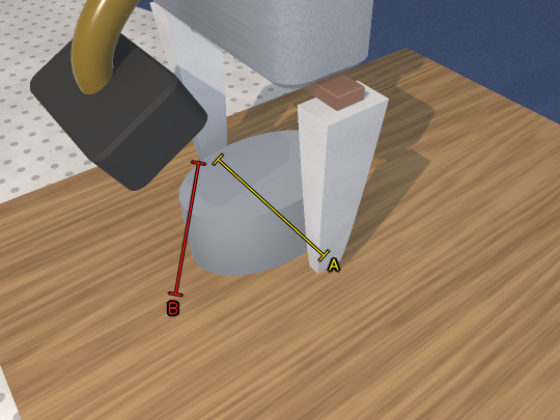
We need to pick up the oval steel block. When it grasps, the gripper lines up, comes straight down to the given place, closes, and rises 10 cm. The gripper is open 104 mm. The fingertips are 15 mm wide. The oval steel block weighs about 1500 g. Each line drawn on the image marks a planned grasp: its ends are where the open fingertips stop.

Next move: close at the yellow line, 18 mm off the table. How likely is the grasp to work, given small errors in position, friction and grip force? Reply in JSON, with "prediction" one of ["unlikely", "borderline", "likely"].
{"prediction": "likely"}
